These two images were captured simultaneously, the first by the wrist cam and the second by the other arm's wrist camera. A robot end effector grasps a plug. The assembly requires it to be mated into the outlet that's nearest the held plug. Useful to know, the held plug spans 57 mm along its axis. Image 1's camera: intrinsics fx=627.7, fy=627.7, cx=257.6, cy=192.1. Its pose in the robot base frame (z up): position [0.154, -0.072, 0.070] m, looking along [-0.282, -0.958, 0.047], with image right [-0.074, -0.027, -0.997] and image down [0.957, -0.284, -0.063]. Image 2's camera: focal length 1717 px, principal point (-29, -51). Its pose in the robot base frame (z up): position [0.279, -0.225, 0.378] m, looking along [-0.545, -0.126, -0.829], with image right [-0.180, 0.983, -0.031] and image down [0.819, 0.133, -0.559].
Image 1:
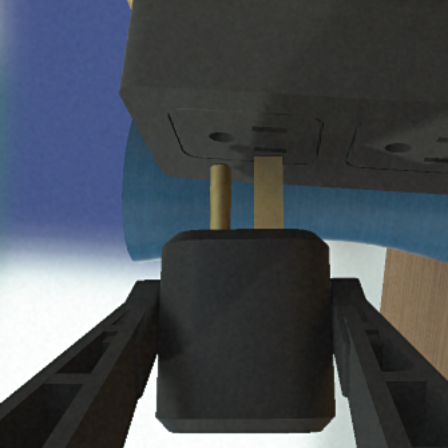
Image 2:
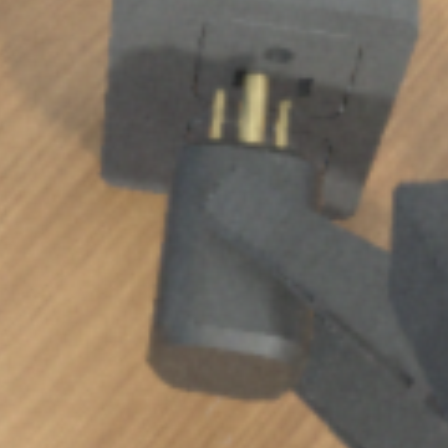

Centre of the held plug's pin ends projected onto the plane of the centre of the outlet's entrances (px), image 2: (256, 67)
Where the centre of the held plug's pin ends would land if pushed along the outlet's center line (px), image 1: (248, 144)
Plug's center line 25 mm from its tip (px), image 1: (246, 272)
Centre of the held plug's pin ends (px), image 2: (254, 90)
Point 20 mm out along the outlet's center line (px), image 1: (240, 223)

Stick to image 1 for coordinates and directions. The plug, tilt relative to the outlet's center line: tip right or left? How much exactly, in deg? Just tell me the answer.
5 degrees left

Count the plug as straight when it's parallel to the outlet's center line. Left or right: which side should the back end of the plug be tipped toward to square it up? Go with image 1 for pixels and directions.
Left
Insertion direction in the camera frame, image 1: [0.07, -0.96, 0.28]
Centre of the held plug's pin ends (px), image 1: (246, 165)

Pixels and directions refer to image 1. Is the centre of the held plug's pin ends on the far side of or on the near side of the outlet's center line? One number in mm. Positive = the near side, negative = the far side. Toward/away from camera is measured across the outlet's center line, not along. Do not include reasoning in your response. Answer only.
-4

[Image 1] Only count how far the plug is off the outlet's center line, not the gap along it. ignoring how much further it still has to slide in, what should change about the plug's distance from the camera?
make it closer
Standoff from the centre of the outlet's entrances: 5 mm
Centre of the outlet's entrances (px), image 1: (247, 139)
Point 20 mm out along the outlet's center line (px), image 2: (266, 159)
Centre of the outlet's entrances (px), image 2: (274, 70)

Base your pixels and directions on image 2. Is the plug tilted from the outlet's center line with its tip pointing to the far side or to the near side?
Near side

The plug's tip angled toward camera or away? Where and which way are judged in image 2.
toward
